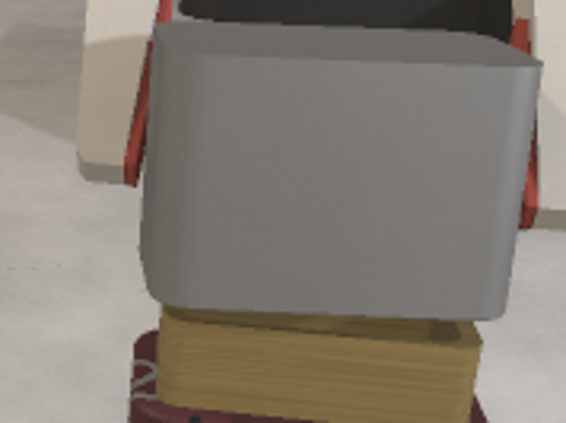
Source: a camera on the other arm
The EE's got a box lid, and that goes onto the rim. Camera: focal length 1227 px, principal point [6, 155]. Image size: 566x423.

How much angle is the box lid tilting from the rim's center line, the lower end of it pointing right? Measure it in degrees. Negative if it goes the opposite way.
1.4
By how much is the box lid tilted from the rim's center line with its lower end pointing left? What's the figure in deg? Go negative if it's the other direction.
-1.4
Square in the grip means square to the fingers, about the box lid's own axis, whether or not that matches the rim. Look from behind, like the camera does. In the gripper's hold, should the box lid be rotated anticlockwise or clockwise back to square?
It should be rotated clockwise by 12.8 degrees.
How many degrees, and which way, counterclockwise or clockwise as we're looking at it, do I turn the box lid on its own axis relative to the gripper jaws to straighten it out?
12.8 degrees clockwise
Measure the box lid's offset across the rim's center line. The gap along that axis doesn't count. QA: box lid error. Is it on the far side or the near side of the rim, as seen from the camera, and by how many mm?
Near side, 3.1 mm
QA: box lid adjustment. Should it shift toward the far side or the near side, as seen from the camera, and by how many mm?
Far side, 3.1 mm
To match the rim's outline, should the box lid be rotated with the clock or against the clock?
with
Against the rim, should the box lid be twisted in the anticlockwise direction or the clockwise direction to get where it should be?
clockwise
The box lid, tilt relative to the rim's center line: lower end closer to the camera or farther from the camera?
closer
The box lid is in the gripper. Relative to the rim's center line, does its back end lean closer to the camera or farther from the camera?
farther
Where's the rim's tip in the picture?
[314, 300]
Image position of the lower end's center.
[312, 279]
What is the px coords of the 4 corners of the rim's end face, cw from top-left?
[164, 257], [452, 283], [488, 350], [163, 319]
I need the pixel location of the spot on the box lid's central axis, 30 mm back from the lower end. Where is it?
[334, 71]
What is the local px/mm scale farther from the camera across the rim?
2.8
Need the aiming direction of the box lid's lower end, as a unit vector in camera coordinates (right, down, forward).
[-0.03, 0.96, 0.27]
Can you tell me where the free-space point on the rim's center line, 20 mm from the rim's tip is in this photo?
[332, 170]
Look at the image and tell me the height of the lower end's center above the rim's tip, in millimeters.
4.5 mm
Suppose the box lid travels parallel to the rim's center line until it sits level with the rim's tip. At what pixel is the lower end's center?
[308, 308]
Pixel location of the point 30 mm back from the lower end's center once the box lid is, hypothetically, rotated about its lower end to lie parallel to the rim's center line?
[339, 74]
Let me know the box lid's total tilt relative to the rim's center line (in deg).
3.1°
